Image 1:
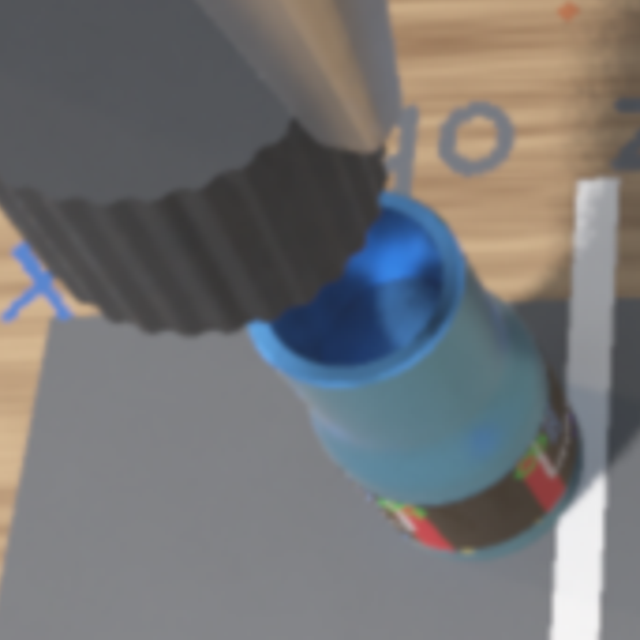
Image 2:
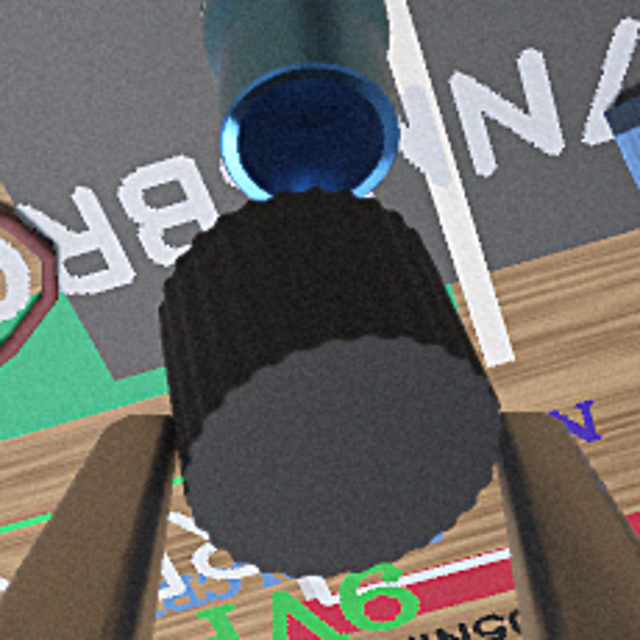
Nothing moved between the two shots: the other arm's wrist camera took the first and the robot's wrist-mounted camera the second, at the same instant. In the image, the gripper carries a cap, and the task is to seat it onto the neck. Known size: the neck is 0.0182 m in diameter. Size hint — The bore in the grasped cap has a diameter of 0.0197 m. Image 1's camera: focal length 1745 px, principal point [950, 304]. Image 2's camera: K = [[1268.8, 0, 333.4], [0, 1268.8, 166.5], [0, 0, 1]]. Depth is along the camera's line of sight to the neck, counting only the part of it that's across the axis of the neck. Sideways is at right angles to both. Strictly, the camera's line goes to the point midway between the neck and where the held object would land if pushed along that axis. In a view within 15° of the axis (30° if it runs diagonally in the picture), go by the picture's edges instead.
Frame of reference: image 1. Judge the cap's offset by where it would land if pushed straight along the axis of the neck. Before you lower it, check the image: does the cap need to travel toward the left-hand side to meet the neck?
No
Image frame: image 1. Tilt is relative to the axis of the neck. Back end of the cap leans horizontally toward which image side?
Right
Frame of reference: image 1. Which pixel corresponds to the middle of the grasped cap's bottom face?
[210, 179]
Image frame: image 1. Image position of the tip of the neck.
[353, 284]
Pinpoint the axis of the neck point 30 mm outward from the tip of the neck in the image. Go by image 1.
[214, 93]
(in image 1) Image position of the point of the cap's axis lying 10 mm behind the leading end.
[172, 106]
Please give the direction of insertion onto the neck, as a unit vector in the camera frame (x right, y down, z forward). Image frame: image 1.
[0.00, 0.41, 0.91]
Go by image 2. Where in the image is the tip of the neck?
[310, 143]
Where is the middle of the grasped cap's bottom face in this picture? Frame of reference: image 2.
[299, 305]
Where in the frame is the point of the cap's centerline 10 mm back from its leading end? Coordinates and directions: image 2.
[322, 381]
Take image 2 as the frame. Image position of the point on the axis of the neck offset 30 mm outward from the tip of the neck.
[337, 346]
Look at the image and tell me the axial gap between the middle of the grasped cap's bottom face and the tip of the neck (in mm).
22
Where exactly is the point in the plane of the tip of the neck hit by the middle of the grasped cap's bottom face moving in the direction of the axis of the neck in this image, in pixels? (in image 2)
[285, 166]
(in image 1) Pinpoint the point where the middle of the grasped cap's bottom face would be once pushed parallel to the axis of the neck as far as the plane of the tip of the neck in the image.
[311, 305]
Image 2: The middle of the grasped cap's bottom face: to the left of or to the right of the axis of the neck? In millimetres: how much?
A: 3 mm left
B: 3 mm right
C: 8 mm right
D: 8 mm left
A
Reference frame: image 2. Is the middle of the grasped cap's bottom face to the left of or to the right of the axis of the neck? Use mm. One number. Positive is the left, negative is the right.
3
